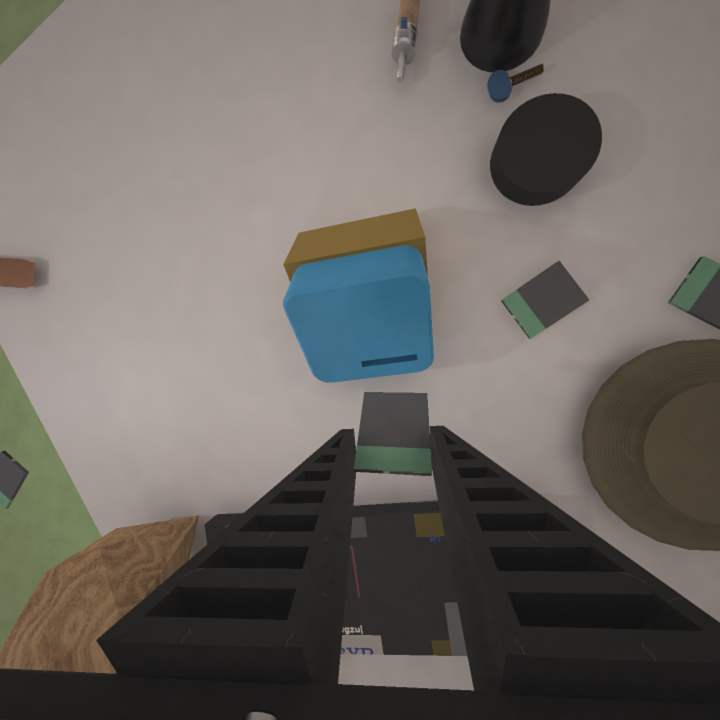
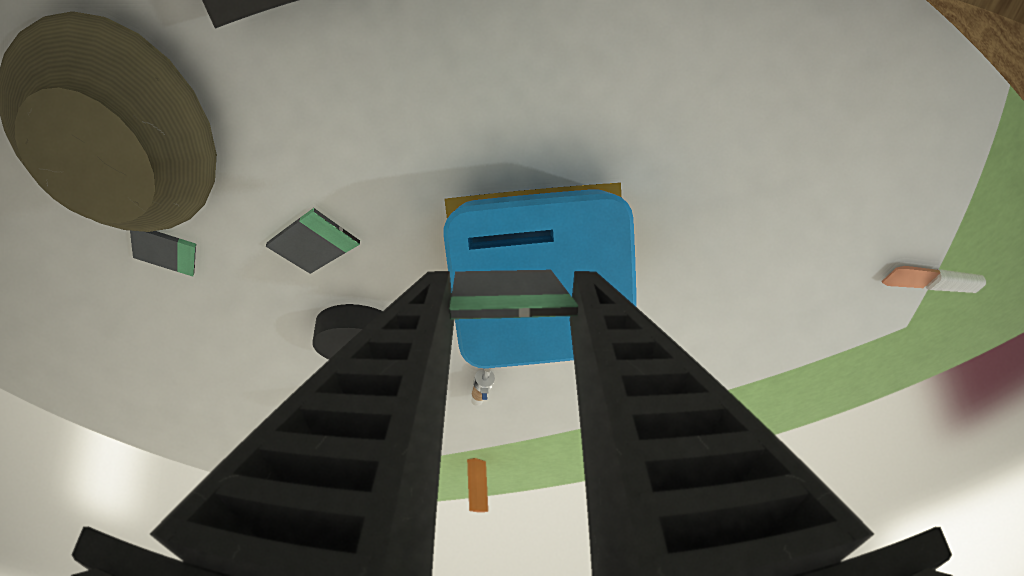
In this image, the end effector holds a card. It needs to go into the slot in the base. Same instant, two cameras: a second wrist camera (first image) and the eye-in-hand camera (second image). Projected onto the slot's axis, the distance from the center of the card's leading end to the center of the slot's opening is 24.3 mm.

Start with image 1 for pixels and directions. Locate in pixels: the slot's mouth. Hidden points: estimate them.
[388, 360]
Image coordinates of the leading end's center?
[395, 393]
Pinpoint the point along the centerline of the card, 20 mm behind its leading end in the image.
[393, 439]
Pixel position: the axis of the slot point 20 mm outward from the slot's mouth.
[390, 393]
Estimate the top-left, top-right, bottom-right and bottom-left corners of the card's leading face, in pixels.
[364, 391], [427, 392], [427, 396], [364, 395]
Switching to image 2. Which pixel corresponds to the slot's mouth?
[510, 239]
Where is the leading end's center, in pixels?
[503, 274]
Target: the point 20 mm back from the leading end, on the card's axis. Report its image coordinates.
[509, 295]
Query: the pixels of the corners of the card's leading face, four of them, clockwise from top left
[455, 271], [550, 269], [550, 277], [455, 279]
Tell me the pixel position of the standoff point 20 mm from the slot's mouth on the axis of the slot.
[510, 252]
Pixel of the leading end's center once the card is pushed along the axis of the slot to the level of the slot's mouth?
[504, 255]
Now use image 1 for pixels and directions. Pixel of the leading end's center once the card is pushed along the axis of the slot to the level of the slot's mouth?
[392, 352]
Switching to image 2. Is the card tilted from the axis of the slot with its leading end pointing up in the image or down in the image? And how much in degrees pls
0.7° down
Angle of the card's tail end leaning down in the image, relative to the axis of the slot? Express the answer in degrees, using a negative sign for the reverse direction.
-0.7
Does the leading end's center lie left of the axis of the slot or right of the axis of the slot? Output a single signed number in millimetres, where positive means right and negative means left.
-1.8
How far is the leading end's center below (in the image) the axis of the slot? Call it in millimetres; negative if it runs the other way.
4.8
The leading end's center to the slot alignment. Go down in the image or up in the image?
up
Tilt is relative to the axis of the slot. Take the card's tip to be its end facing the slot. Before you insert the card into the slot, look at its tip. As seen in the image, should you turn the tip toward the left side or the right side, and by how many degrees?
The right side, 4.8 degrees
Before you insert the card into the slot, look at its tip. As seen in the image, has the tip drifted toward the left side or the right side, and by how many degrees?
The left side, 4.8 degrees
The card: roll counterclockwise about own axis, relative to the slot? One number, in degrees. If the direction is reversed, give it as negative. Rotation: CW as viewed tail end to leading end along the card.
-5.6
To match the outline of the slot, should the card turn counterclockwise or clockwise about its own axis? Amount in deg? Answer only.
5.6° counterclockwise
